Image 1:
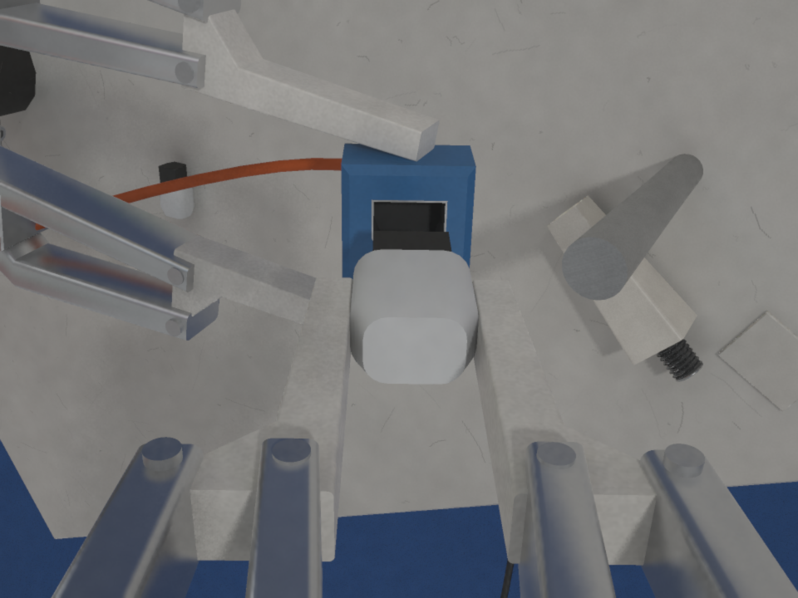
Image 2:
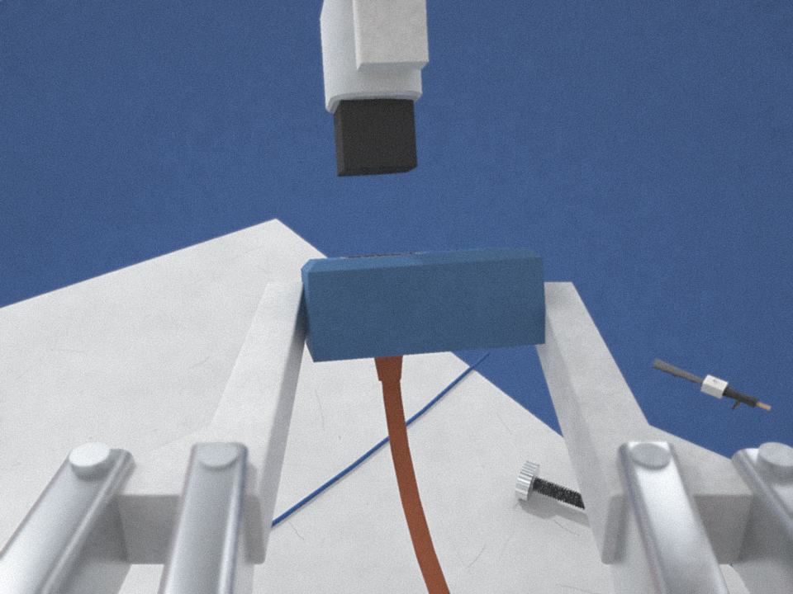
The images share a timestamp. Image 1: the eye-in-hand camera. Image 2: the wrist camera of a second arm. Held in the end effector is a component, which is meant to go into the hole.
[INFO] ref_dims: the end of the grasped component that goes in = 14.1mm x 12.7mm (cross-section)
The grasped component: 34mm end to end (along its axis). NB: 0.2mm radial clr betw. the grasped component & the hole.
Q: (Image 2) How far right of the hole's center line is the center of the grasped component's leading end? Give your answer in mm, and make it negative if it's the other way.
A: 0.0

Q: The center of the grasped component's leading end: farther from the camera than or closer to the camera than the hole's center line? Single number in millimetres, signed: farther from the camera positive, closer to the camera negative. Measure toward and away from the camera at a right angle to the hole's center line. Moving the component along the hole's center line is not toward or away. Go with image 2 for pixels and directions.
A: 0.0
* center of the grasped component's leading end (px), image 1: (410, 261)
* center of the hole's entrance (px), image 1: (408, 232)
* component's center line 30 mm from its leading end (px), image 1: (414, 339)
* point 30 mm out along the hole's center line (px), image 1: (412, 297)
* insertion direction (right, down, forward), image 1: [0.00, -0.45, 0.89]
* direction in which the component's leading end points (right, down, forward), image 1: [0.00, -0.45, 0.89]
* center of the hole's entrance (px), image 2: (382, 255)
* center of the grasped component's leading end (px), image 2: (376, 171)
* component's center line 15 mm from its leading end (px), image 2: (371, 85)
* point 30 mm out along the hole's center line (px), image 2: (371, 82)
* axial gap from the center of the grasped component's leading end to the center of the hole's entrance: 14.6 mm
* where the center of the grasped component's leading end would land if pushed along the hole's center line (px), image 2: (382, 255)
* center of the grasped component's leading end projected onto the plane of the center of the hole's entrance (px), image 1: (408, 232)
